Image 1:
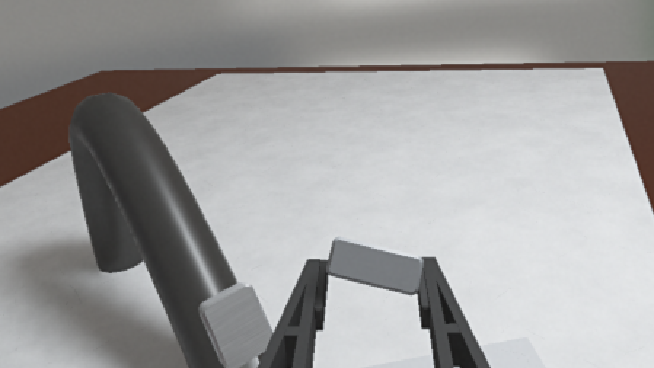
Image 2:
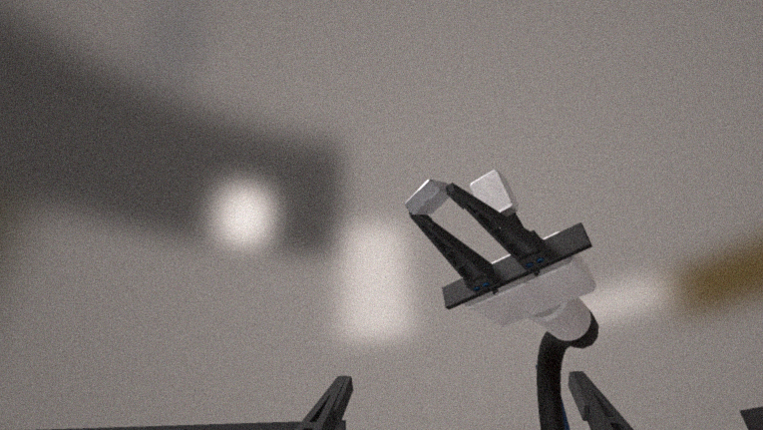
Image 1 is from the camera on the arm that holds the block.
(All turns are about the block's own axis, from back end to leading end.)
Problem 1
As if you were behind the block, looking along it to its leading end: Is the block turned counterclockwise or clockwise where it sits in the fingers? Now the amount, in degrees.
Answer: Clockwise, 14 degrees
